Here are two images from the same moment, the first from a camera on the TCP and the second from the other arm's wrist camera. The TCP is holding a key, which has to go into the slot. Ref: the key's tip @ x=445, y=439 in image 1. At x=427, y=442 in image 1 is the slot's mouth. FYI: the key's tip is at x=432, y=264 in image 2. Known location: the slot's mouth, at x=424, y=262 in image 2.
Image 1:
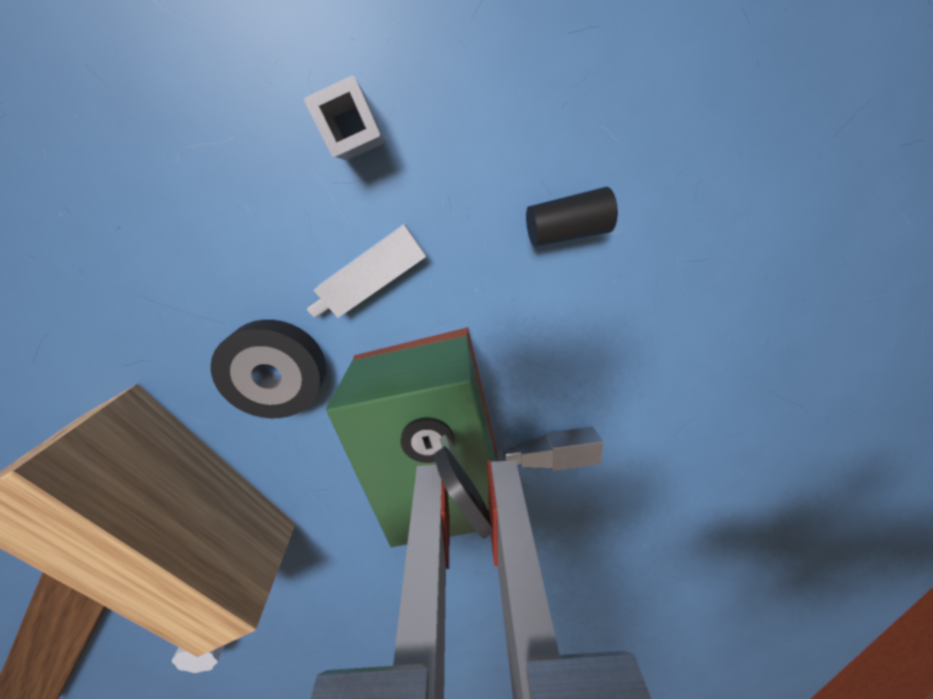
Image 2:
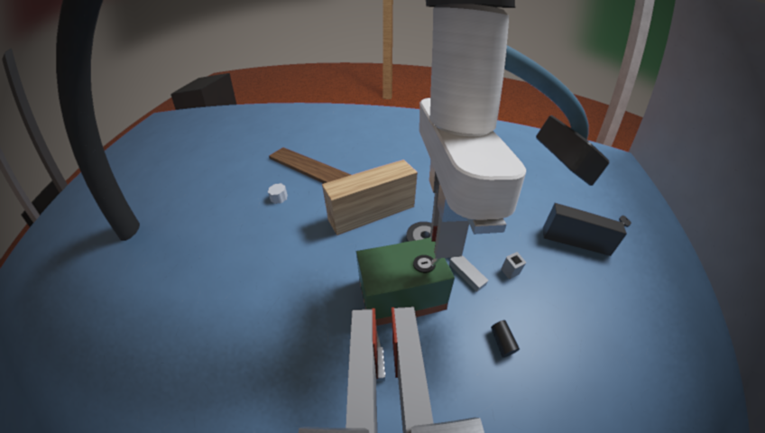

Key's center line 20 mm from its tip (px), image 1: x=454, y=465
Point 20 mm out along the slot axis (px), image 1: x=423, y=482
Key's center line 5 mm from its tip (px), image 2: x=434, y=261
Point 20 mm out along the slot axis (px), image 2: x=426, y=247
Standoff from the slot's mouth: 6 mm
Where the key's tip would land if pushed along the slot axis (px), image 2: x=431, y=268
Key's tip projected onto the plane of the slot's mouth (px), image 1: x=445, y=429
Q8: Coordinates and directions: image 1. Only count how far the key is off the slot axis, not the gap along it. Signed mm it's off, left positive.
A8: -7 mm
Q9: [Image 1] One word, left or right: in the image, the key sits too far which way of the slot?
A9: right
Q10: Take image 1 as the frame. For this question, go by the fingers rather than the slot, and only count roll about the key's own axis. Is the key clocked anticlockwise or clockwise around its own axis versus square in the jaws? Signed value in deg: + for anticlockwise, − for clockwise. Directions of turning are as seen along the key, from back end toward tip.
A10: 30
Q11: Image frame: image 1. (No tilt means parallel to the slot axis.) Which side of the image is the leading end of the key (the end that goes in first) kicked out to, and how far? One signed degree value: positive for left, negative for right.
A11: 8°
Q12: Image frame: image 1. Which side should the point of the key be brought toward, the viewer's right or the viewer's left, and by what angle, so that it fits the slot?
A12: The viewer's right, 8°
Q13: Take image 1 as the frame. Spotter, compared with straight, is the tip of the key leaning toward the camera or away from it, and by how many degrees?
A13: Away from the camera, 17°
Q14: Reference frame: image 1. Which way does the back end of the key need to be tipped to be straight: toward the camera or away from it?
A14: The back end needs to be tipped away from the camera.
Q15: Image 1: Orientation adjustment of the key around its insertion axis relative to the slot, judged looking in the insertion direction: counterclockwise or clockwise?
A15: clockwise
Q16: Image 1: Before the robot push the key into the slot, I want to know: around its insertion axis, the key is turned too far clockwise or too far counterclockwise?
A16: Too far counterclockwise
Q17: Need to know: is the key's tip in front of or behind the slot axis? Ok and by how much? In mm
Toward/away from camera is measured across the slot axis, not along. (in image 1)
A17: 7 mm in front
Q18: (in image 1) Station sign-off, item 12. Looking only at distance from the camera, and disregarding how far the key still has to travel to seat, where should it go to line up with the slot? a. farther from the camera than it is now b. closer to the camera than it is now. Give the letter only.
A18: a
